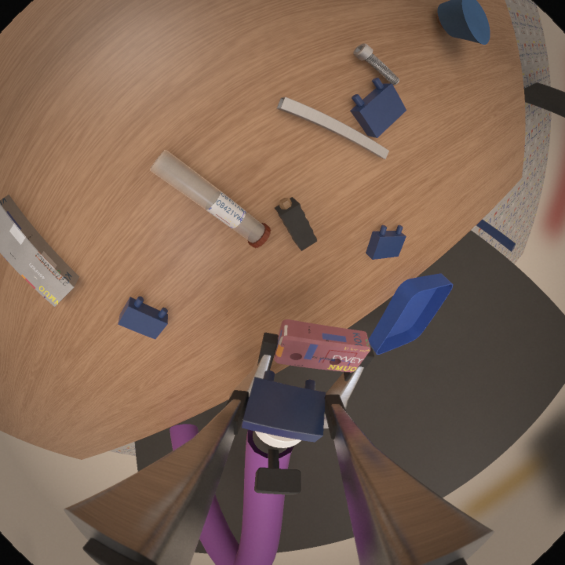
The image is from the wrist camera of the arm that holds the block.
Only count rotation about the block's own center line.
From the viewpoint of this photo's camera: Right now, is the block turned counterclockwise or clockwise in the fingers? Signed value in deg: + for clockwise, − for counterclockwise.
11
